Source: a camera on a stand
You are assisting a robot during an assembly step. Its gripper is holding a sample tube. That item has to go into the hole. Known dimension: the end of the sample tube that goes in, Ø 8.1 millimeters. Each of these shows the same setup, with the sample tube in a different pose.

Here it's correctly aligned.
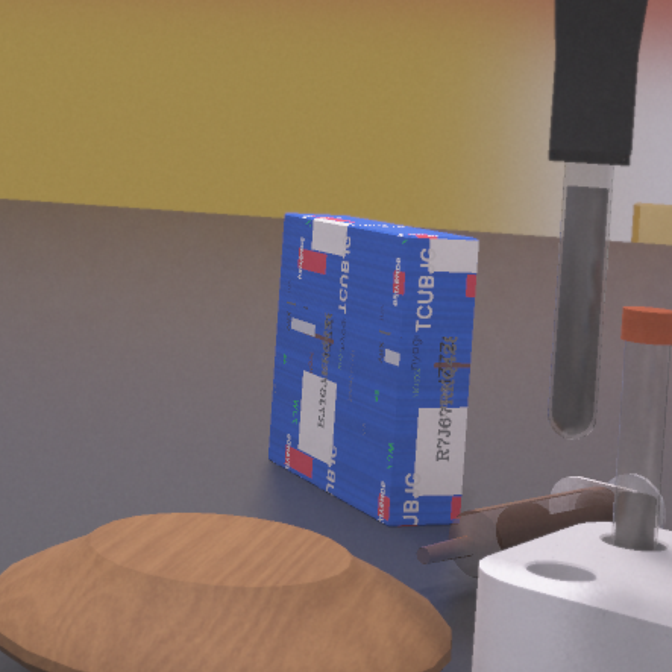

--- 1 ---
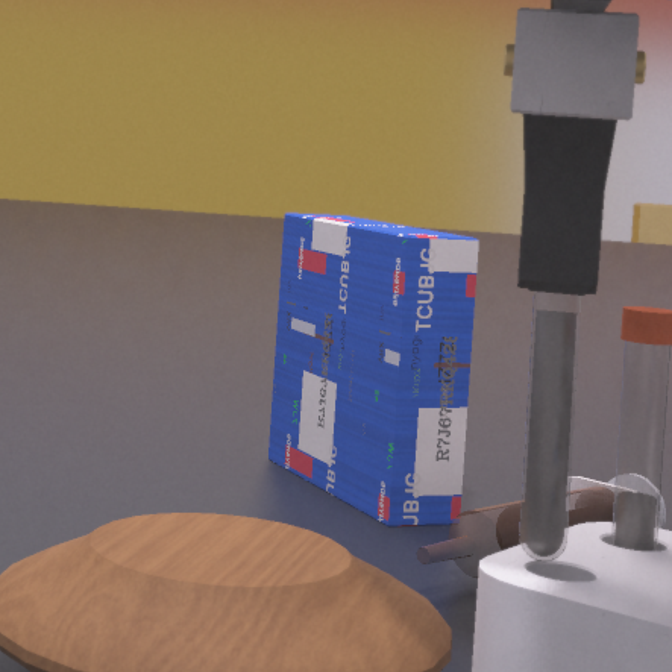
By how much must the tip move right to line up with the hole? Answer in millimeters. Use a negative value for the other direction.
+3
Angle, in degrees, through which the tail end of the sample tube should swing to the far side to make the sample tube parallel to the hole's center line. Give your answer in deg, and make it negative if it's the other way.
-6
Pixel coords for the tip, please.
(541, 560)
